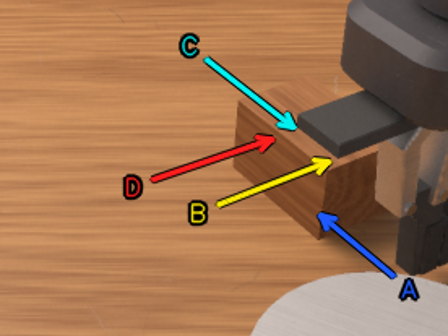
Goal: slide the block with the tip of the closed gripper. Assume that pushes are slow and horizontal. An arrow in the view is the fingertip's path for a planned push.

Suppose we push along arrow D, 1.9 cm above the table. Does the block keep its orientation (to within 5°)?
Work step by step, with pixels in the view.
The push goes from (153, 179) to (271, 139).
In the view, it goes mostly right.
The center of mass is at (313, 154).
The push's line passes above the center of mass.
Pushing right, above the center of mass, turns it clockwise.
Answer: No.
